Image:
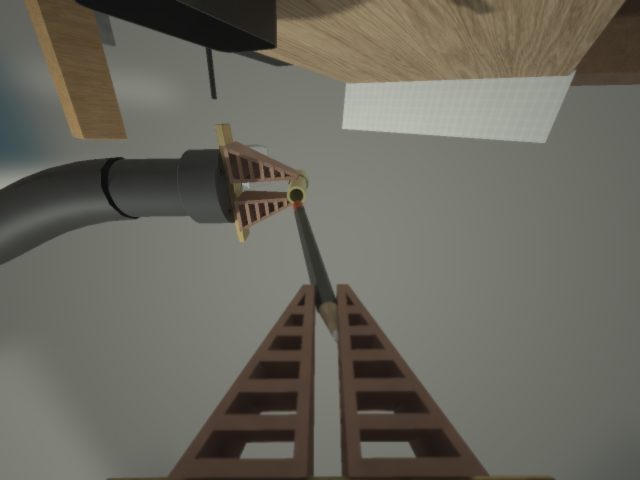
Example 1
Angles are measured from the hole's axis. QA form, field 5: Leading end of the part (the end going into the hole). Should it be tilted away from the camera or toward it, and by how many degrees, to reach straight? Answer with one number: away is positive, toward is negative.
-2°

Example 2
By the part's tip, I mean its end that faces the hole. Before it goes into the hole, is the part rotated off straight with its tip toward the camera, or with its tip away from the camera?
It's rotated with its tip away from the camera.

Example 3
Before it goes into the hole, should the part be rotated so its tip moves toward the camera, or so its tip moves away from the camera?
It should be rotated so its tip moves toward the camera.

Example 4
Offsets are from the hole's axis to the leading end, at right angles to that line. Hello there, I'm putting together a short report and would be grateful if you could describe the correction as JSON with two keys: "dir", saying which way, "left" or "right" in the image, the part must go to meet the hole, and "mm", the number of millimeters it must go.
{"dir": "left", "mm": 2}

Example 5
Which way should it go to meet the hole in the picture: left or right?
Left

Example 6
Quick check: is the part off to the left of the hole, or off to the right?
It's off to the right.

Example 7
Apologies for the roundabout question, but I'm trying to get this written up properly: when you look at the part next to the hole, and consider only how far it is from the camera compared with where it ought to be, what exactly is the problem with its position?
It's too far from the camera

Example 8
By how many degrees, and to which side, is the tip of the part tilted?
8° to the left

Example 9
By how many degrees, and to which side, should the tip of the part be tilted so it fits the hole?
8° to the right
